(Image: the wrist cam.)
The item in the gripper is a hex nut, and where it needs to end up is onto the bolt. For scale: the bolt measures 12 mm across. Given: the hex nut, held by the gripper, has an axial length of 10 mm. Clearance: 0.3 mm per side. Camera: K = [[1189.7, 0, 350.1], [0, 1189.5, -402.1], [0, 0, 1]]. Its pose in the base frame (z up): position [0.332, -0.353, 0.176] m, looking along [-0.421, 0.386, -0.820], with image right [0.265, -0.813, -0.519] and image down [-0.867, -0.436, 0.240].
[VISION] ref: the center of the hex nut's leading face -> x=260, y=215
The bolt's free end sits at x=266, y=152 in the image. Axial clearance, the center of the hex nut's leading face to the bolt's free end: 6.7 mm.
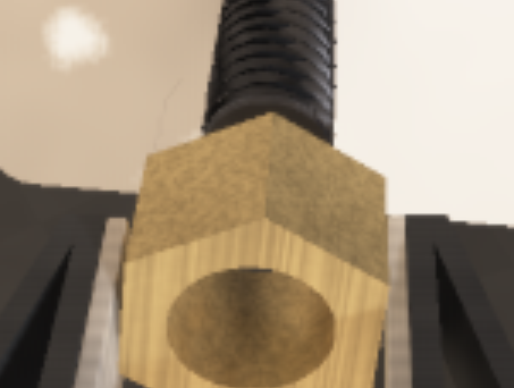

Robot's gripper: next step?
It's lined up and straight, so slide it straight on.
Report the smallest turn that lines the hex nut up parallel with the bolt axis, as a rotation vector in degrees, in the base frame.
[0, 0, 0]
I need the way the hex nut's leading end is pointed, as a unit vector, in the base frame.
[-0.09, 0.51, -0.85]
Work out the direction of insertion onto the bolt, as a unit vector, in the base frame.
[-0.09, 0.51, -0.85]
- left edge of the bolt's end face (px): x=200, y=147
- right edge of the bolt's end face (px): x=332, y=156
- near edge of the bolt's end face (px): x=271, y=100
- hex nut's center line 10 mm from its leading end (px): x=251, y=327
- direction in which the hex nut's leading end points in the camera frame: [0.00, -0.35, 0.94]
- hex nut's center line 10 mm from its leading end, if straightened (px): x=251, y=327
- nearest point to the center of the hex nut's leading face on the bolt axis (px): x=261, y=216
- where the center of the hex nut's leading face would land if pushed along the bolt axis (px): x=266, y=151
